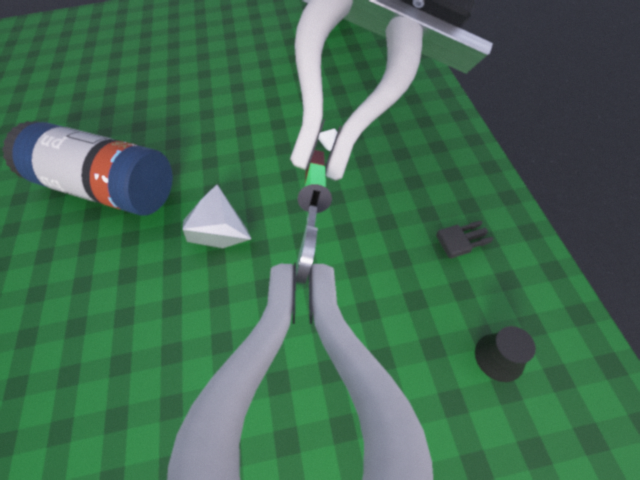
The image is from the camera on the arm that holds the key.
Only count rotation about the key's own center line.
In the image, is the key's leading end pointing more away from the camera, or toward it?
Away
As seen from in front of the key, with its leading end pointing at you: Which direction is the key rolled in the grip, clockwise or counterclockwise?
Counterclockwise
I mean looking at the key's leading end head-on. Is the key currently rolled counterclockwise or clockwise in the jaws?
Counterclockwise
